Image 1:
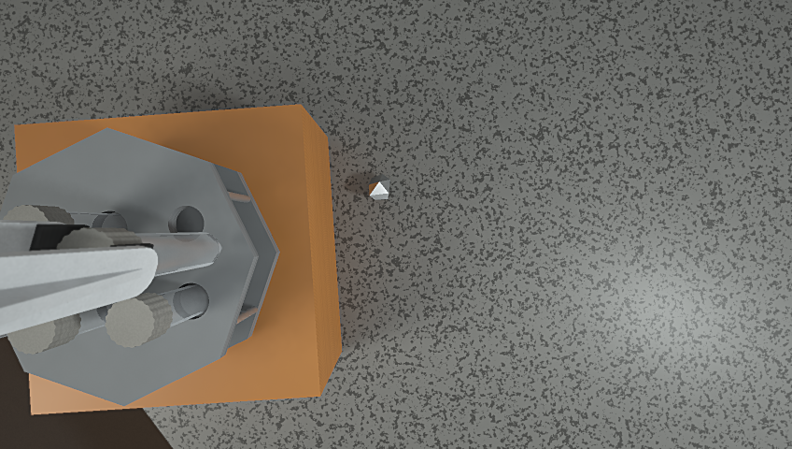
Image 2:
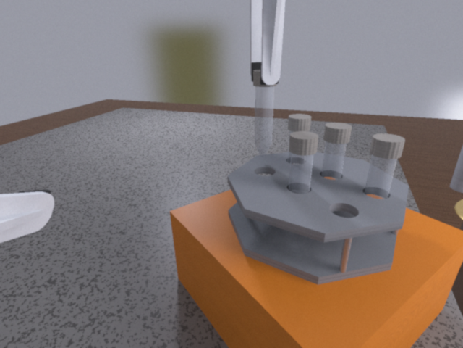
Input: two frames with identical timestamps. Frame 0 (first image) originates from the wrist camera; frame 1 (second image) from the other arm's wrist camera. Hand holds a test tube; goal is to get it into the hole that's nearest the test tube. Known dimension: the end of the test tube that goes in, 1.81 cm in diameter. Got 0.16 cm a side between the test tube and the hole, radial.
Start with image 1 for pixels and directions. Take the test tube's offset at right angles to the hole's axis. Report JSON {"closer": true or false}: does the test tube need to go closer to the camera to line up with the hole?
{"closer": false}
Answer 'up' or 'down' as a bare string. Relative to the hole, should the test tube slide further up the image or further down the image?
up
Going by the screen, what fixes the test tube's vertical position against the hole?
Bring it higher
